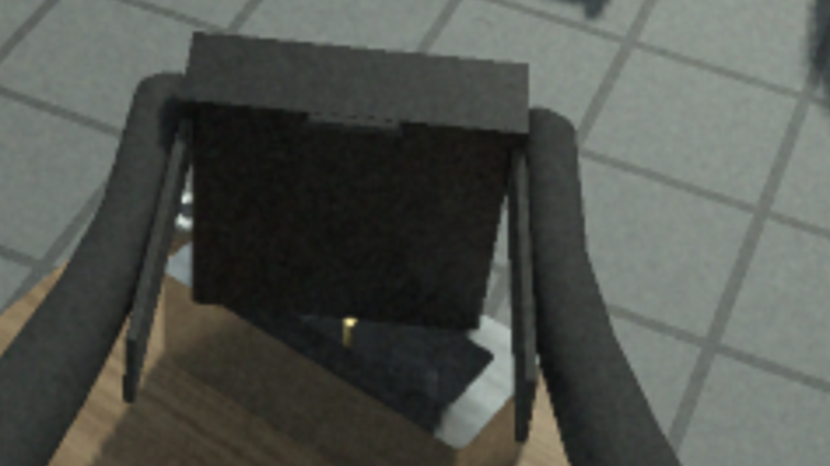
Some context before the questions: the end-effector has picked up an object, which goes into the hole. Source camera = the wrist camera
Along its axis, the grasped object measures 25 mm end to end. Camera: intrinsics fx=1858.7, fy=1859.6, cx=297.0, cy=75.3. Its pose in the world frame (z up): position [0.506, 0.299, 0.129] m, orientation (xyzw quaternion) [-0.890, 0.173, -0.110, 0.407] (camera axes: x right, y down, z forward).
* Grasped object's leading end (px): (337, 288)
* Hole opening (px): (351, 309)
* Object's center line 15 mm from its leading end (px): (349, 168)
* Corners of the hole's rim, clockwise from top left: (209, 264), (261, 219), (497, 355), (450, 408)
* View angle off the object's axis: 38 degrees
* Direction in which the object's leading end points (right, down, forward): [-0.05, 0.70, 0.71]
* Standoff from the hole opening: 1.0 mm
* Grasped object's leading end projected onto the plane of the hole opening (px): (336, 296)
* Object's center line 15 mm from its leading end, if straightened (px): (350, 156)
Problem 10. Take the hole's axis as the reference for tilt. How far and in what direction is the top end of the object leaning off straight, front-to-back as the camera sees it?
5° toward the camera
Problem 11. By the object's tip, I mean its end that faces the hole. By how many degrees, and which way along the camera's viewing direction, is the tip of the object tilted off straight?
5° away from the camera
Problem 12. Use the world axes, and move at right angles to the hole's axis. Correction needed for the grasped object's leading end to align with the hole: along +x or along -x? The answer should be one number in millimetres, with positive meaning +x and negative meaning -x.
0.5
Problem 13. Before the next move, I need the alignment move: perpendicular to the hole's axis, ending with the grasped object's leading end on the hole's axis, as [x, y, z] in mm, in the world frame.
[0.5, -1.8, 0.0]
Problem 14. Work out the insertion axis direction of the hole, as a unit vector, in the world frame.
[0.00, 0.00, -1.00]
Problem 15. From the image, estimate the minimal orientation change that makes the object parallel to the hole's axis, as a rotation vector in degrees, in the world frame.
[-4, 3, 0]
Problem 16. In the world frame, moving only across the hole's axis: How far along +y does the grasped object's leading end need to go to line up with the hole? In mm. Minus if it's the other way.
-1.8
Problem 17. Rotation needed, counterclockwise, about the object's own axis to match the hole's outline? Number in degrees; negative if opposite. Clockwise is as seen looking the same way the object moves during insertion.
-32
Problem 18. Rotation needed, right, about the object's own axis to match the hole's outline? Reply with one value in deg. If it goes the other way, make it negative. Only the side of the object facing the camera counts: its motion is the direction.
-32
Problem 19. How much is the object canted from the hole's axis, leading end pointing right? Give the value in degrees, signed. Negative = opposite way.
0
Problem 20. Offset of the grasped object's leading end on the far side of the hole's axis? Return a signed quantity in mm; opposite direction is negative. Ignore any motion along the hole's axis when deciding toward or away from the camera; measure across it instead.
1.3
